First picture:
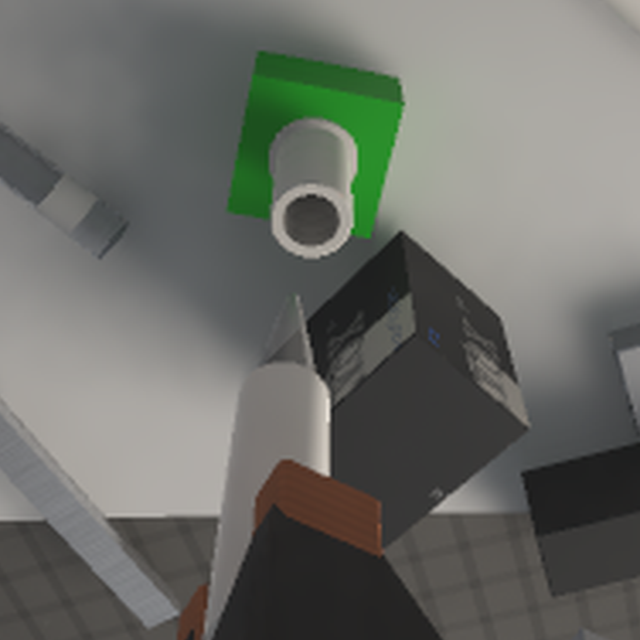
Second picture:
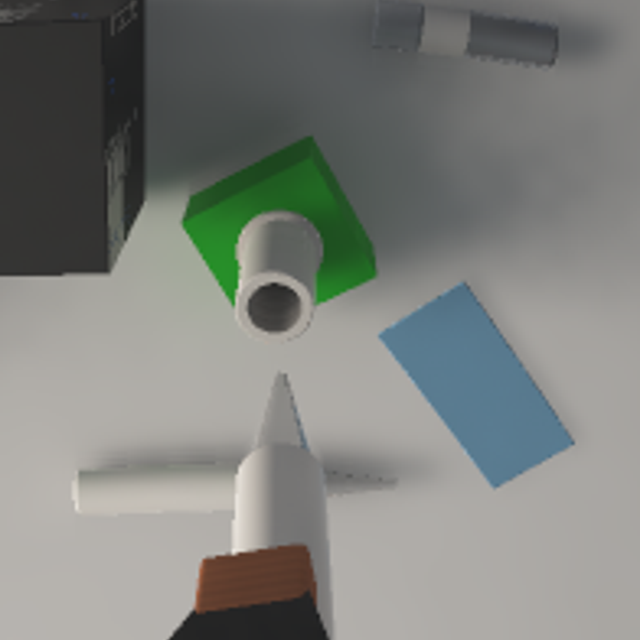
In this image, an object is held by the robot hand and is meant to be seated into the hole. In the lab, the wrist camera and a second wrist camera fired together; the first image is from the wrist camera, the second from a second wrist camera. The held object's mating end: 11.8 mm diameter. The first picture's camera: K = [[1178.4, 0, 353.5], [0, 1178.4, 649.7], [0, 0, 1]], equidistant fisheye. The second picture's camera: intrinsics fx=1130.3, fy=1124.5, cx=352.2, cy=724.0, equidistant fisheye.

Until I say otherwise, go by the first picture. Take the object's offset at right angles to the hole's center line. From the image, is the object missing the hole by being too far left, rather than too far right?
Yes
